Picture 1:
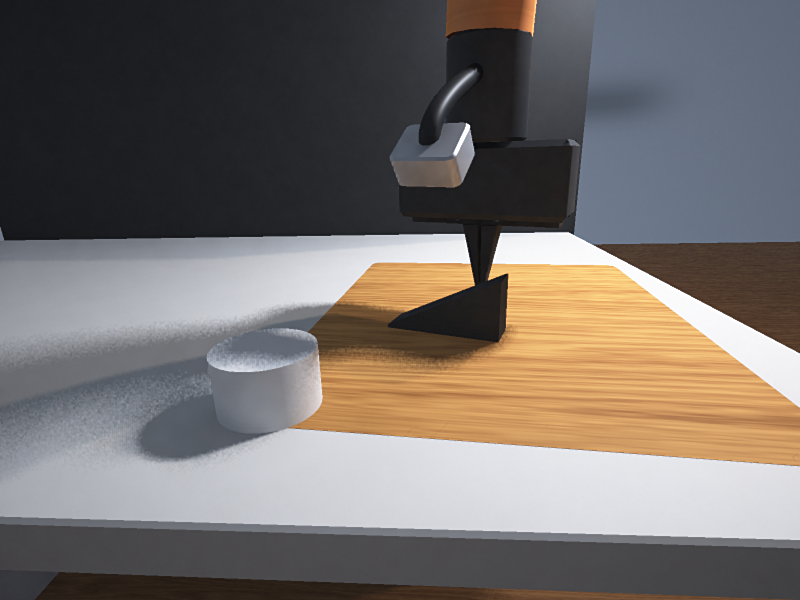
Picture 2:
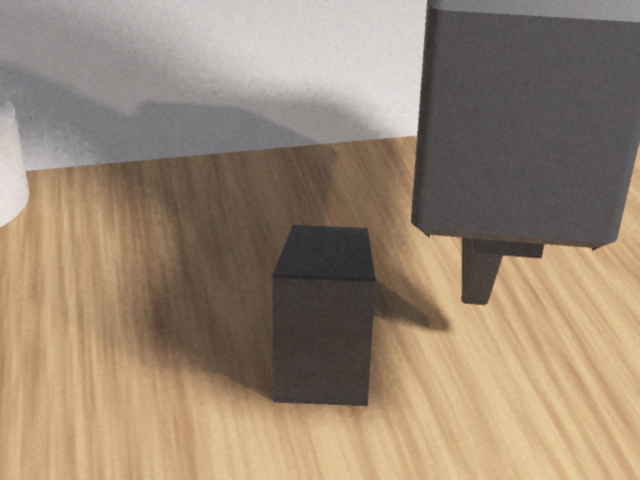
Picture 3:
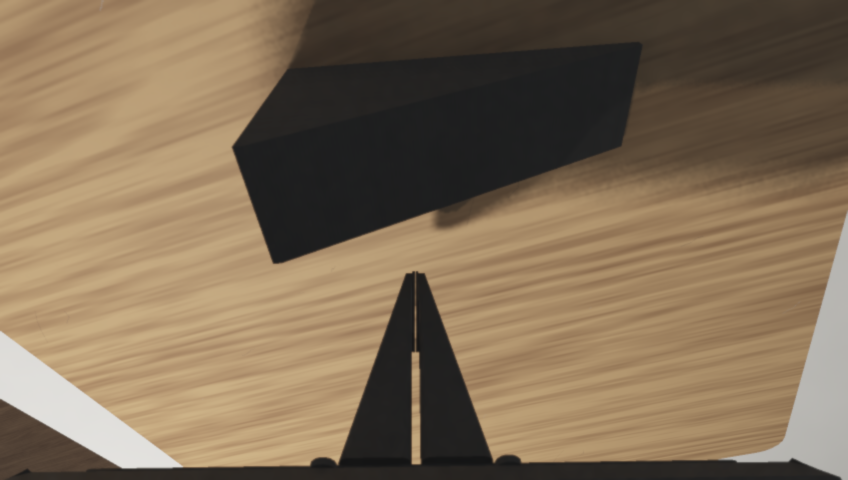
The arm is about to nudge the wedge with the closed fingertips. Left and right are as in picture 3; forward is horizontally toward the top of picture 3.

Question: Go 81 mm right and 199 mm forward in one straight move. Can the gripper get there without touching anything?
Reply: No.
